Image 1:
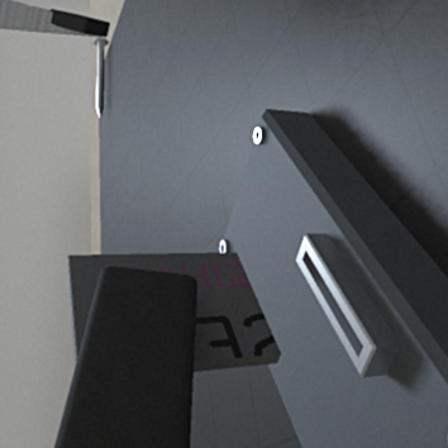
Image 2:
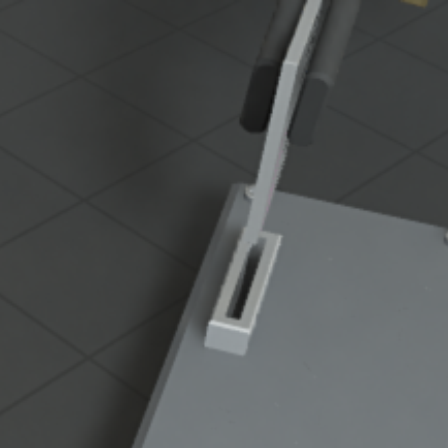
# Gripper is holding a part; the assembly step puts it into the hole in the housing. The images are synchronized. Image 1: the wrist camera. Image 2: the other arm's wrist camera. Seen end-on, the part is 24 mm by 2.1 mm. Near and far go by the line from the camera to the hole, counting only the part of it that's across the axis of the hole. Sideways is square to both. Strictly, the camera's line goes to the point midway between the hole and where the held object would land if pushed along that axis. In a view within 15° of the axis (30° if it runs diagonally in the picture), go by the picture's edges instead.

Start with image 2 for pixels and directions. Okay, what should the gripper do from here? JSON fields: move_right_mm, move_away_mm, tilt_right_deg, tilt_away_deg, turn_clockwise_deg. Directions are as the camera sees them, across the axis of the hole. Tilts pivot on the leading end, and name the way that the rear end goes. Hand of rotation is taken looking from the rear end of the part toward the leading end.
{"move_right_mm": 0.0, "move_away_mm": 0.1, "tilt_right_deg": 0, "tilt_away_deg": 0, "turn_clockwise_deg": 0}
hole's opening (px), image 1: (329, 298)
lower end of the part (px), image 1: (256, 302)
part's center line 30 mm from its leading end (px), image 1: (84, 312)
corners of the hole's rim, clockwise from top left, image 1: (305, 249), (363, 346), (358, 357), (301, 259)
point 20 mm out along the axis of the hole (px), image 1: (232, 304)
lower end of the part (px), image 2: (263, 203)
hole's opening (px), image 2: (246, 276)
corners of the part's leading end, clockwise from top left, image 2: (271, 163), (283, 165), (255, 245), (243, 242)
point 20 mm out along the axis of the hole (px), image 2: (269, 179)
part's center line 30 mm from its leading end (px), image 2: (302, 36)
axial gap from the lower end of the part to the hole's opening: 15.4 mm
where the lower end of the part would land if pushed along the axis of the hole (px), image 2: (246, 276)
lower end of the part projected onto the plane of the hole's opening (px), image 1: (329, 298)
